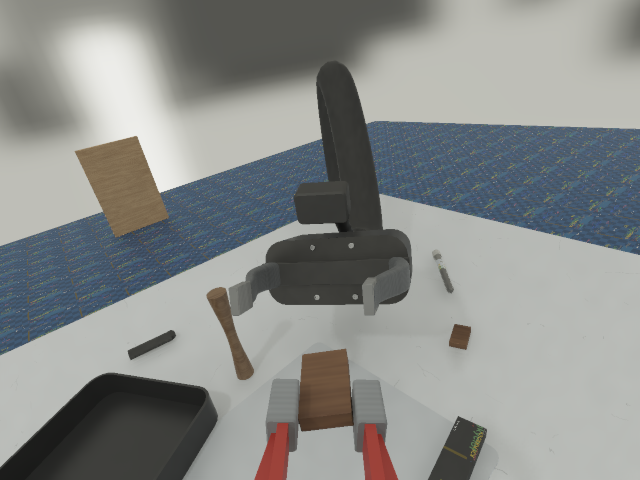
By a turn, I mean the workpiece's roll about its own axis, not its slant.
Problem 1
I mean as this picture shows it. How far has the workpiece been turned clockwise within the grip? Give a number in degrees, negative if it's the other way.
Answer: -10
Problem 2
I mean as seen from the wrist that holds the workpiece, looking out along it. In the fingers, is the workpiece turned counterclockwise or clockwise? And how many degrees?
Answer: 10 degrees counterclockwise
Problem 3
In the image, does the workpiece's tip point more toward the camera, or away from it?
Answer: away
